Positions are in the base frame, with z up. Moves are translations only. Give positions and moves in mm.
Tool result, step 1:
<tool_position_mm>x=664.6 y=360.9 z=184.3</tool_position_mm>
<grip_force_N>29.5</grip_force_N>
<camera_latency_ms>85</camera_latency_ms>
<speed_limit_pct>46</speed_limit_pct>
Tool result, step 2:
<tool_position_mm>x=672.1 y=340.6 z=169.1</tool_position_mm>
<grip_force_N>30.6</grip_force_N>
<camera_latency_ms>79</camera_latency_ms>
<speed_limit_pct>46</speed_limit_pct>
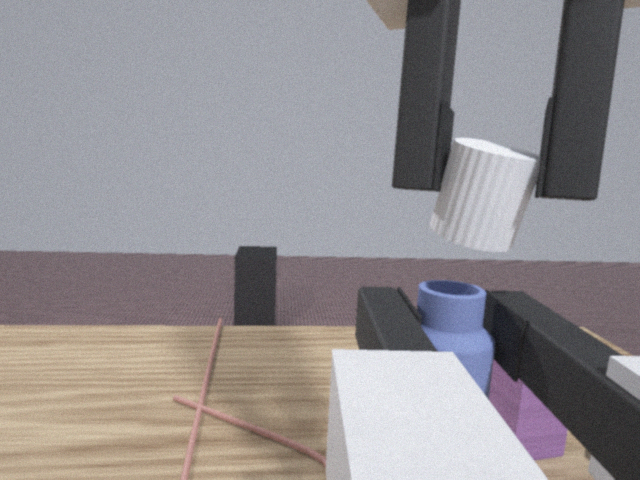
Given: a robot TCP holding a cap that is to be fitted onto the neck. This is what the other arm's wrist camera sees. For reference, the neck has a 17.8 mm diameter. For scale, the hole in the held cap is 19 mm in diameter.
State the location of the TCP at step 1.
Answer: x=664.6 y=360.9 z=184.3
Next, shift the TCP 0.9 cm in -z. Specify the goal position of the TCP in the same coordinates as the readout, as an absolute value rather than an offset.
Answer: x=672.1 y=340.6 z=160.1
